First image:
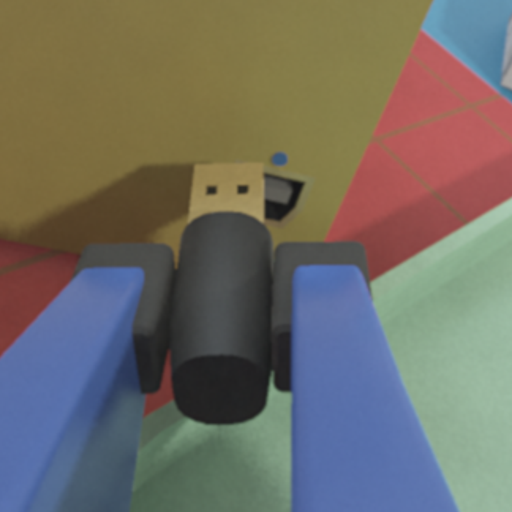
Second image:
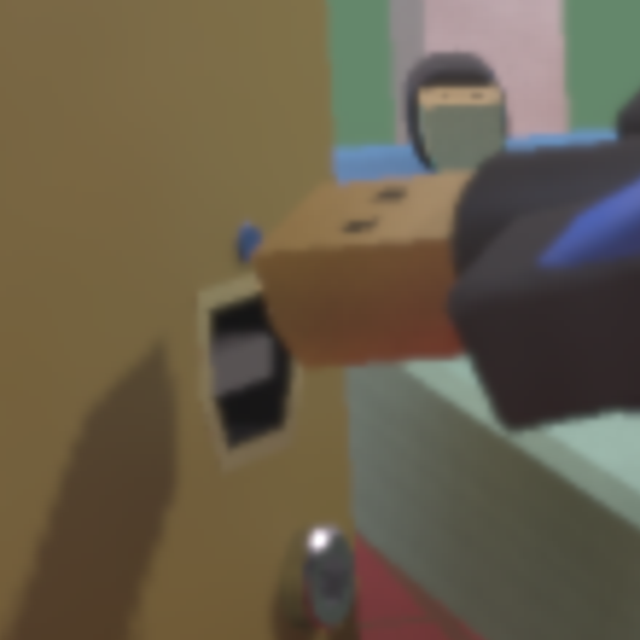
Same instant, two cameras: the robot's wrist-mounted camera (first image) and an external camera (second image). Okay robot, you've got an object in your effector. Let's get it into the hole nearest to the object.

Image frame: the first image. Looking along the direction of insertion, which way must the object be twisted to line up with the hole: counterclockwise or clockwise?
clockwise
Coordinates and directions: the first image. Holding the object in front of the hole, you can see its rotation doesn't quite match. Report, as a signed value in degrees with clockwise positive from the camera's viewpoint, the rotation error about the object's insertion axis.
-17 degrees
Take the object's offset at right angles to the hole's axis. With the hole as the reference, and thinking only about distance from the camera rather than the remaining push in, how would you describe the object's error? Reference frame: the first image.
Closer to the camera than the target
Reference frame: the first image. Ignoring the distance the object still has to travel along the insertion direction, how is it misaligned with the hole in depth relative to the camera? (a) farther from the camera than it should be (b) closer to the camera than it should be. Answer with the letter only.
b
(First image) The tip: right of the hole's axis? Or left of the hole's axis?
left
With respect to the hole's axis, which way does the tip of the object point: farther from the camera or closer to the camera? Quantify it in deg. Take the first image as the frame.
7° farther
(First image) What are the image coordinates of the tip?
(230, 188)
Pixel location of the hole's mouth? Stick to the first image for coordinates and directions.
(266, 196)
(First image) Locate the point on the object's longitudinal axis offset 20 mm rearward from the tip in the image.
(225, 298)
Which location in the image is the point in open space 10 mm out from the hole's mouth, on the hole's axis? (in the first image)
(264, 249)
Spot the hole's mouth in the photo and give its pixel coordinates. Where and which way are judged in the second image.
(252, 367)
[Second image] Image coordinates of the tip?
(302, 281)
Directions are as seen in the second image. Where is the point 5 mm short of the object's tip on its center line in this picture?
(384, 275)
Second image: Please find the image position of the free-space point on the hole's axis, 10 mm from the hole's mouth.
(414, 377)
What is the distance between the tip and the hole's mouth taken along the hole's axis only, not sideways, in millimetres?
6.9
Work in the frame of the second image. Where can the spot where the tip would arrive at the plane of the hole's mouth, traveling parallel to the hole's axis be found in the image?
(188, 276)
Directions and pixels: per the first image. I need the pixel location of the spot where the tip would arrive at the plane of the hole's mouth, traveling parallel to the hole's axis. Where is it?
(233, 152)
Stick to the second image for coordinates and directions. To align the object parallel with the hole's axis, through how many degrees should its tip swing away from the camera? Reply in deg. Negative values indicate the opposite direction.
-2
